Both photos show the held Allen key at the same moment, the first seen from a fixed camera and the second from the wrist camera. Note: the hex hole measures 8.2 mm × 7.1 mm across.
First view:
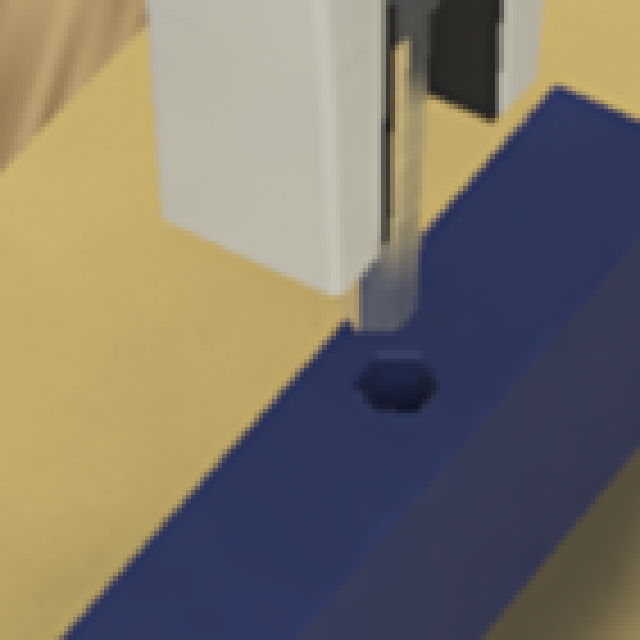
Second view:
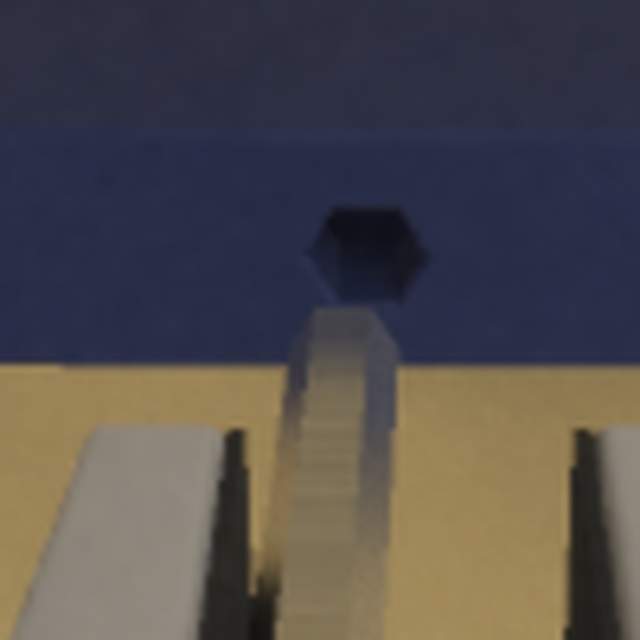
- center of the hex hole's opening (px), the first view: [397, 381]
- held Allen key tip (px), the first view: [377, 311]
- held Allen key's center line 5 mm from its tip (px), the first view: [379, 273]
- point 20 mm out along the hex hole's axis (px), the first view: [402, 232]
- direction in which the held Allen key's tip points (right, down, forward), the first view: [-0.06, 0.70, 0.71]
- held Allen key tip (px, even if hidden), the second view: [344, 346]
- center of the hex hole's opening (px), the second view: [366, 257]
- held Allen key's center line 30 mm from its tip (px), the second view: [318, 611]
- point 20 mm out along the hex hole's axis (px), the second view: [357, 405]
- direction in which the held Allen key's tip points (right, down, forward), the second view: [0.02, -0.47, 0.88]
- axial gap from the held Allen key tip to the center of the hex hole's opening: 7 mm
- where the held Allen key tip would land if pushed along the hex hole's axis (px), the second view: [348, 298]
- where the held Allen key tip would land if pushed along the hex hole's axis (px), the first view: [375, 360]
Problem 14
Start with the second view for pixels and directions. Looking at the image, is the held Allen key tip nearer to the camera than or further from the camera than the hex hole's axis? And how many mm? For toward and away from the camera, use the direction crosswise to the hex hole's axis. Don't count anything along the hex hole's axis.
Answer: further, 3 mm
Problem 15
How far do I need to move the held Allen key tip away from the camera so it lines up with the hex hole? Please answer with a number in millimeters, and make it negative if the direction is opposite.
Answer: -3
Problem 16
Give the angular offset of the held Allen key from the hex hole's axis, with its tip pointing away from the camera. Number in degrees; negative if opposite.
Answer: 0
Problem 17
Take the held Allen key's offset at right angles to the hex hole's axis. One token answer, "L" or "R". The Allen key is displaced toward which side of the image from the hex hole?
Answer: L
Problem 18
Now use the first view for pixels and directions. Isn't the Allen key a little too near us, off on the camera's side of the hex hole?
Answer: No
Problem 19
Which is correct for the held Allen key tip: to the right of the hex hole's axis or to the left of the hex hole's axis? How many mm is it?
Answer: left, 2 mm
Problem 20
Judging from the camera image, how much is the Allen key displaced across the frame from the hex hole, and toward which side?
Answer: 2 mm toward the left
